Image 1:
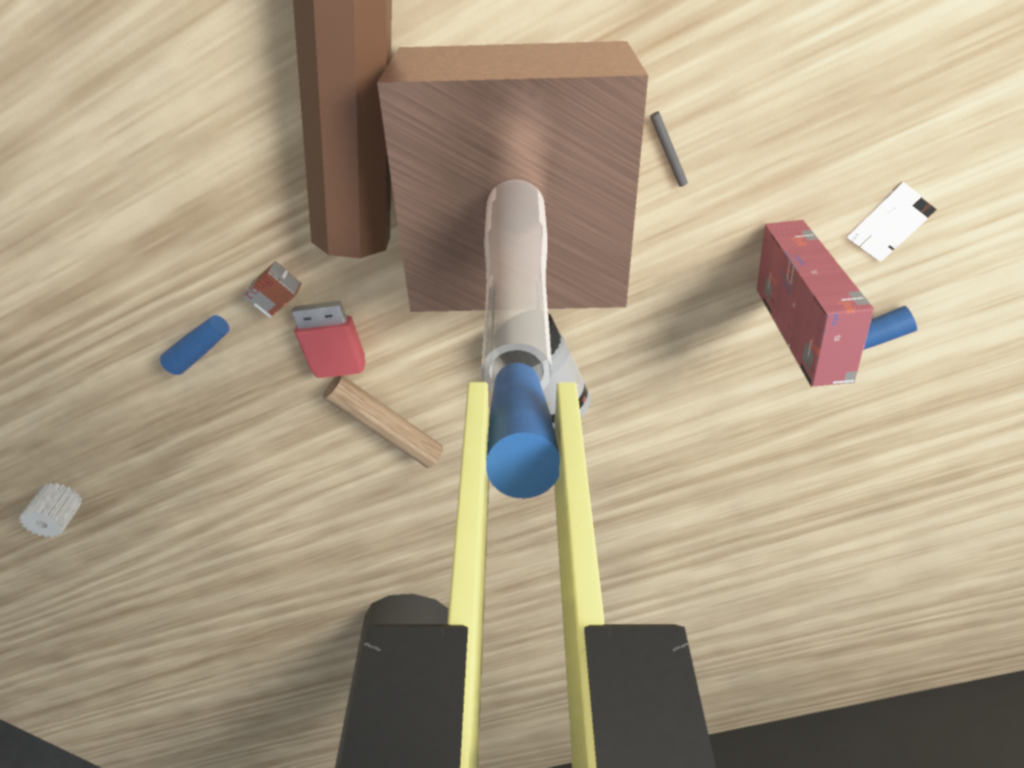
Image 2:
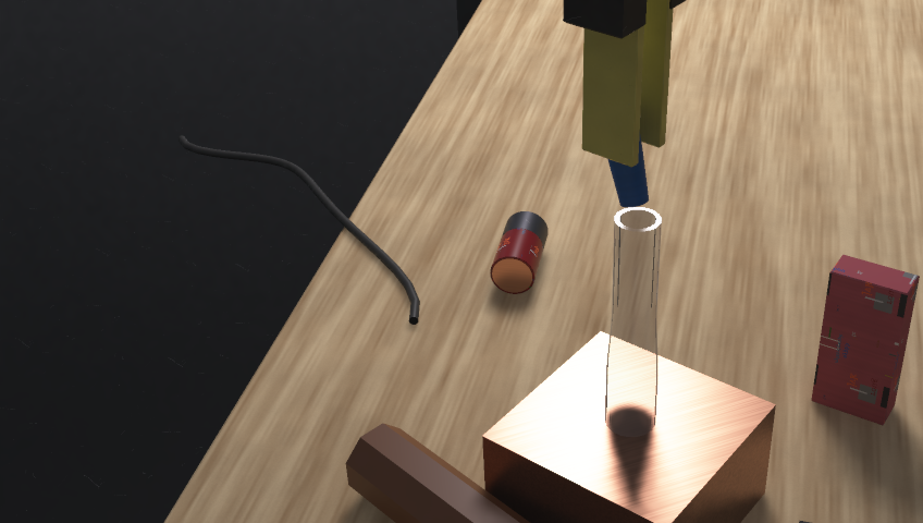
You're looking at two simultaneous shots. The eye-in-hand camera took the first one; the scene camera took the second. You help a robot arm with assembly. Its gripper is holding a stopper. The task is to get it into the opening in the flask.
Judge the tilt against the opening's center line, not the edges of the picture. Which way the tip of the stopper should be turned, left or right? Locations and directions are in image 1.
It should be turned to the right.
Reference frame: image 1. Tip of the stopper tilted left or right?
Left
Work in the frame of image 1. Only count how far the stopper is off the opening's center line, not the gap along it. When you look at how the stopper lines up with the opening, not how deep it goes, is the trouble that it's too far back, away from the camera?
No
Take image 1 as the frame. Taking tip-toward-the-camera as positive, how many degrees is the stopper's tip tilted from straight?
-16 degrees
